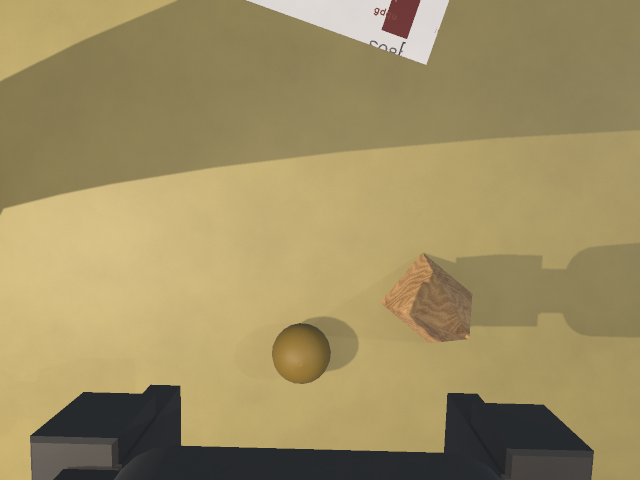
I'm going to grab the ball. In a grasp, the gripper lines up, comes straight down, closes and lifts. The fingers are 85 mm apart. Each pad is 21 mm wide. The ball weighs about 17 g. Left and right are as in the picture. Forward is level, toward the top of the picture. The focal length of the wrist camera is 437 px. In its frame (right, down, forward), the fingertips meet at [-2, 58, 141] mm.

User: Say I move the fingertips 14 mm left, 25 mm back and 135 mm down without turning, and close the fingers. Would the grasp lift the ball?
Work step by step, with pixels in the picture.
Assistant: Open fingertips: [227, 348] and [361, 351]
Their height above the table: 22 mm
Way in: clear.
The fingers overlap it by 16 mm from their tips.
Width at the pads: 36 mm
Once gripped, the pads press on it about 10° from head-on.
Weight: about 17 g
Center of mass: [301, 353], 3 mm horizontally from the middle of where it's gripped
The pads can hold that.
Answer: Yes
